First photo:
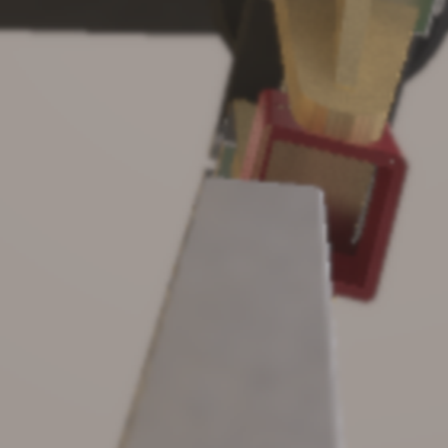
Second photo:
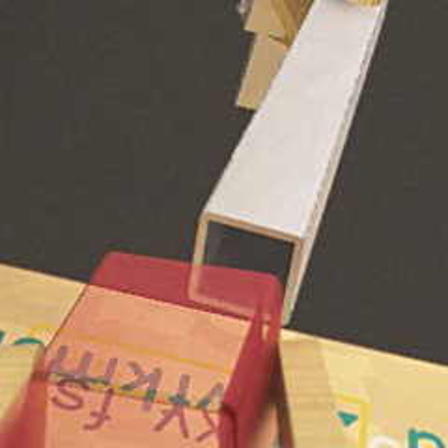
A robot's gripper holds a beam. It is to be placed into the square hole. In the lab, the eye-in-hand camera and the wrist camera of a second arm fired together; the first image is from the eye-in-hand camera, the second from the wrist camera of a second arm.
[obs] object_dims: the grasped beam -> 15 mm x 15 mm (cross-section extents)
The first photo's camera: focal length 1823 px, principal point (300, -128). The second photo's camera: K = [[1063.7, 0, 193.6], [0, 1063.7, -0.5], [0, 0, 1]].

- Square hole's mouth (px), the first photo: (319, 213)
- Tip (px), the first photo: (256, 244)
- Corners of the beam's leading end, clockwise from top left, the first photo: (199, 176), (324, 187), (312, 311), (188, 300)
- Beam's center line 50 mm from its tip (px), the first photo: (244, 354)
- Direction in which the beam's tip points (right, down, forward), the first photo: [0.00, 0.00, 1.00]
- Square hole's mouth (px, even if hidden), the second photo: (191, 340)
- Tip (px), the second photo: (244, 268)
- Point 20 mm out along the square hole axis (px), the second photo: (232, 247)
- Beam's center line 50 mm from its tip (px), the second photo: (303, 125)
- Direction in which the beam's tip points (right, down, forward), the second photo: [-0.26, 0.30, -0.92]
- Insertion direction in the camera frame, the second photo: [-0.27, 0.32, -0.91]
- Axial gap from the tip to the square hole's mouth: 28.5 mm
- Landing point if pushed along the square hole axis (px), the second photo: (190, 402)
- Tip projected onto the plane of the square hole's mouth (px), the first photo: (256, 201)

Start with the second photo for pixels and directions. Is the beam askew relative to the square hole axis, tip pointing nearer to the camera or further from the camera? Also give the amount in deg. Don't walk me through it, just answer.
Nearer, 1.3°

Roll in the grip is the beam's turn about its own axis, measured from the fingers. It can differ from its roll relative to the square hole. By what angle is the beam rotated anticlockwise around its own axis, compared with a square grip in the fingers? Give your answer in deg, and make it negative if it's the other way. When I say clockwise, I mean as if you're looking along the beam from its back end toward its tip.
-7.3

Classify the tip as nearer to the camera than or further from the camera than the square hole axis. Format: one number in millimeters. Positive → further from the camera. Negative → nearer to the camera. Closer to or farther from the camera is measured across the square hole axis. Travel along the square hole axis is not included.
8.4

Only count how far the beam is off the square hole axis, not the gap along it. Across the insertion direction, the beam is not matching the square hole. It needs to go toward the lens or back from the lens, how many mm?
Toward the lens, 8.4 mm.

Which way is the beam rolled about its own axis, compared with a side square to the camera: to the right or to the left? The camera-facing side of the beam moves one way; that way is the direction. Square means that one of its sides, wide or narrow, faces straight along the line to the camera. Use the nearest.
Left

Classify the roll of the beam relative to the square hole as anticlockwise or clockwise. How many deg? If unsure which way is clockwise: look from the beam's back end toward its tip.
Anticlockwise, 9.0°
